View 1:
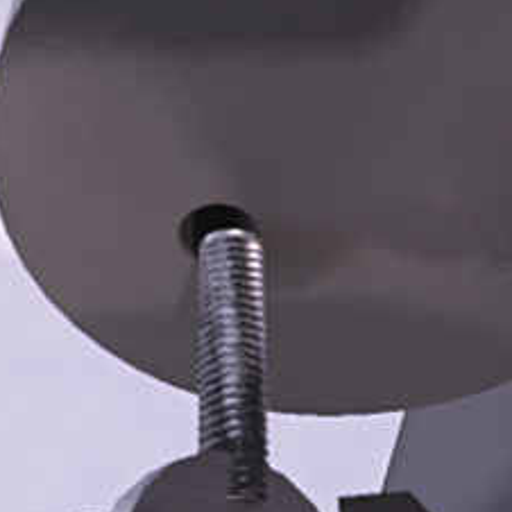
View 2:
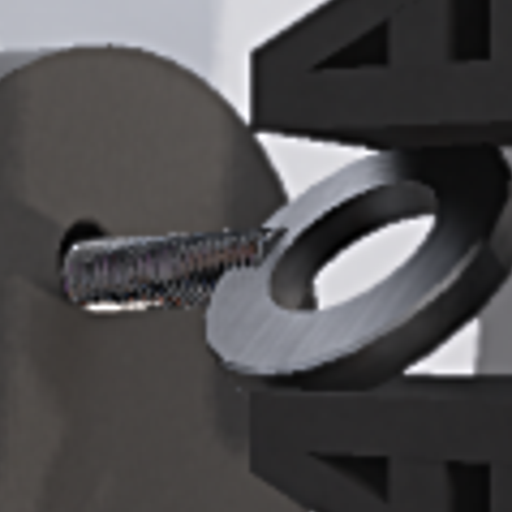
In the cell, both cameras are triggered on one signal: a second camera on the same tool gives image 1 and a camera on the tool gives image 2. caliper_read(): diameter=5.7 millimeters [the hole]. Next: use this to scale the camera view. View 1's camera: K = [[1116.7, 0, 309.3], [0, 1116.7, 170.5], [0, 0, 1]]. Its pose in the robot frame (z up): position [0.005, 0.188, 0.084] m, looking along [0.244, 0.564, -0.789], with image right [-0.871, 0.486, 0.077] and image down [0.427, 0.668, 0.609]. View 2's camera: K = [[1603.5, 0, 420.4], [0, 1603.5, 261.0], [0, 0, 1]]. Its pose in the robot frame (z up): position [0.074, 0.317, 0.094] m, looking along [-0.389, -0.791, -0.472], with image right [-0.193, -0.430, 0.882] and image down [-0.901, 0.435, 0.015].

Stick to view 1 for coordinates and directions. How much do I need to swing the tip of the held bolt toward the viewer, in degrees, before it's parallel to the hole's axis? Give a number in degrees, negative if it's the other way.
-15
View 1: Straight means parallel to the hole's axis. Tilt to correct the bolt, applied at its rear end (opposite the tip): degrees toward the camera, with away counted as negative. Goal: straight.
15°
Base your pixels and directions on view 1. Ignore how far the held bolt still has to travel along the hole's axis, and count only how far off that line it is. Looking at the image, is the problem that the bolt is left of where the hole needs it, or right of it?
It's right of it.
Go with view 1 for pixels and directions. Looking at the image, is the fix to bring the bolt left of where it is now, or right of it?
The fix is to bring it left.
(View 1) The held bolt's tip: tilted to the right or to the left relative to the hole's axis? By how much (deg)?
Right, 1 deg
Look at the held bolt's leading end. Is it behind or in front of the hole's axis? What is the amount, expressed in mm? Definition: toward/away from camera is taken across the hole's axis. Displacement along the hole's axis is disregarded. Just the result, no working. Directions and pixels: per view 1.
Behind, 0.5 mm
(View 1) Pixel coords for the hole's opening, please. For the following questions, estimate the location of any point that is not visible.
(218, 234)
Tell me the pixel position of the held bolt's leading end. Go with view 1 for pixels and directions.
(232, 245)
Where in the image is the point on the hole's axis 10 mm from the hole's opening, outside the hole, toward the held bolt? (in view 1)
(219, 328)
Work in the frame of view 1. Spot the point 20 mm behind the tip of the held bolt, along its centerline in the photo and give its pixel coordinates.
(233, 499)
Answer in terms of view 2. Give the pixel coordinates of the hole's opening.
(87, 260)
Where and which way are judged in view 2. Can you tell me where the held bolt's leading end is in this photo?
(89, 274)
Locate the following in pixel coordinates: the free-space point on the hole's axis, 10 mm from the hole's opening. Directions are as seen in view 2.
(201, 262)
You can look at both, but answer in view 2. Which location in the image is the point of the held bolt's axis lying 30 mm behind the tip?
(390, 262)
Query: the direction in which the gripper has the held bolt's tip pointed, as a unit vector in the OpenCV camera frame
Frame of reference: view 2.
[-0.73, 0.03, 0.69]
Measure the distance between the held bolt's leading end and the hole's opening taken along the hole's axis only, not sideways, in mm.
0.7 mm
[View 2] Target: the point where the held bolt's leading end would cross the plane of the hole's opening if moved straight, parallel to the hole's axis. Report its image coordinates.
(81, 274)
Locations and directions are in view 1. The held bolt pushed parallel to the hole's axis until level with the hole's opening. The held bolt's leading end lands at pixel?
(231, 239)
